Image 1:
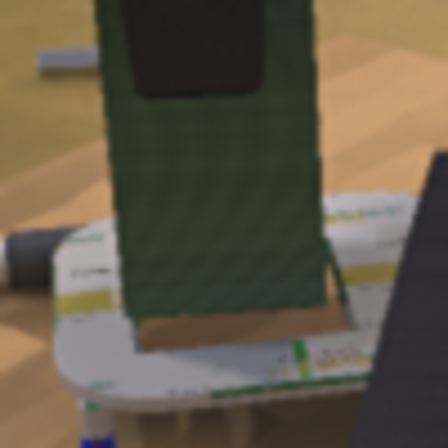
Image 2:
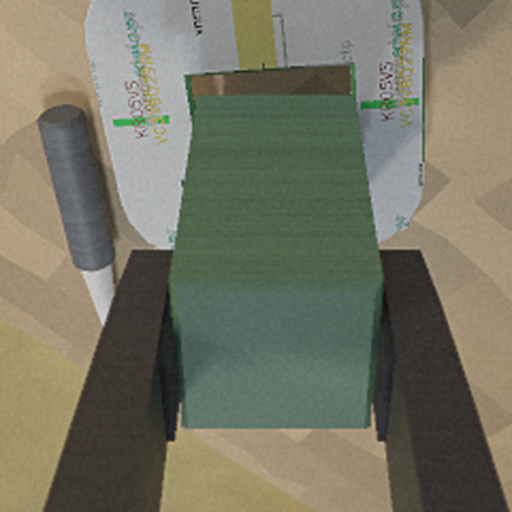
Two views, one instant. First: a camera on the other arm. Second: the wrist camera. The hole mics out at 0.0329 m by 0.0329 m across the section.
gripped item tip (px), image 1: (227, 270)
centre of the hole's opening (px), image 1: (238, 292)
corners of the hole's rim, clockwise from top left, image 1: (131, 259), (324, 240), (351, 328), (140, 351)
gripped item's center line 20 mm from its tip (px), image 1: (220, 160)
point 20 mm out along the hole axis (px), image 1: (232, 182)
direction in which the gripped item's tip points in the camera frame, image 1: [-0.03, 0.91, 0.41]
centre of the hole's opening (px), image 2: (276, 143)
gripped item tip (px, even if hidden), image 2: (276, 159)
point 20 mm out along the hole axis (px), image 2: (273, 193)
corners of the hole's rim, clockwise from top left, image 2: (189, 78), (350, 66), (357, 203), (210, 212)
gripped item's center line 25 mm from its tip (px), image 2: (276, 228)
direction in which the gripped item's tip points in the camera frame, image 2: [0.00, -0.59, 0.81]
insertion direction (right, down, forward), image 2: [0.03, -0.58, 0.81]
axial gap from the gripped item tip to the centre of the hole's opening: 4 mm
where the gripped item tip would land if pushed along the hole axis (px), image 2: (276, 149)
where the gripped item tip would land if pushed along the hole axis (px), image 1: (229, 293)
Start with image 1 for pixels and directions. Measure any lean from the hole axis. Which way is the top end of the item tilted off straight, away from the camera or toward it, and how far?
Toward the camera, 2 degrees
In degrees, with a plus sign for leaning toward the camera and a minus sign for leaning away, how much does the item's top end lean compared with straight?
+2°
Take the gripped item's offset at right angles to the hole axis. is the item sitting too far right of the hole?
no
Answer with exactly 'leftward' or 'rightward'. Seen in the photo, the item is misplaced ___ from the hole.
leftward
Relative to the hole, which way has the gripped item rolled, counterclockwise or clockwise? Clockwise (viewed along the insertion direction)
clockwise
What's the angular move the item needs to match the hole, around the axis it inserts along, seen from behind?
5 degrees counterclockwise
